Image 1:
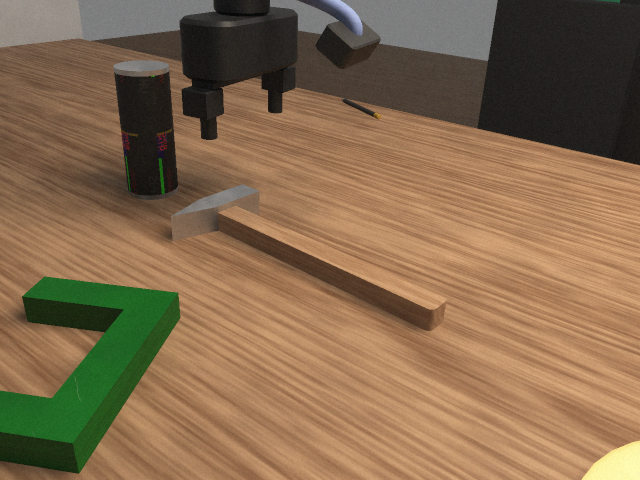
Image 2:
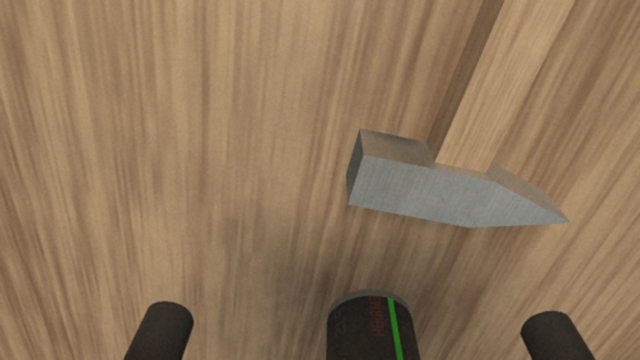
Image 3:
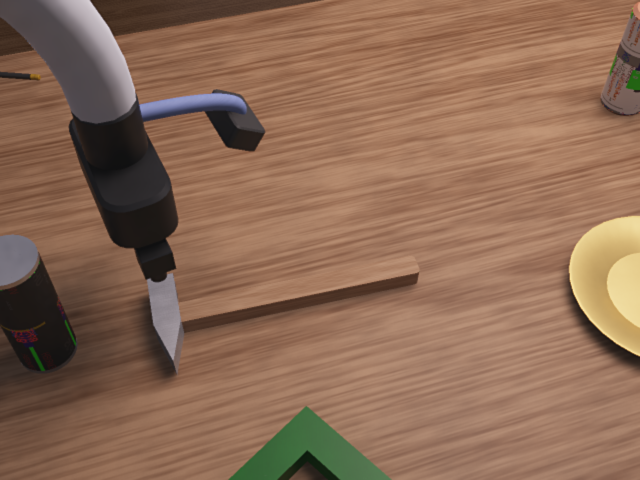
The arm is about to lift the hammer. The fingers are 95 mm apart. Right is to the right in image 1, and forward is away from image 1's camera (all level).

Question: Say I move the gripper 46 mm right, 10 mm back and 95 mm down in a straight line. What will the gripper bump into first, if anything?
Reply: The hammer
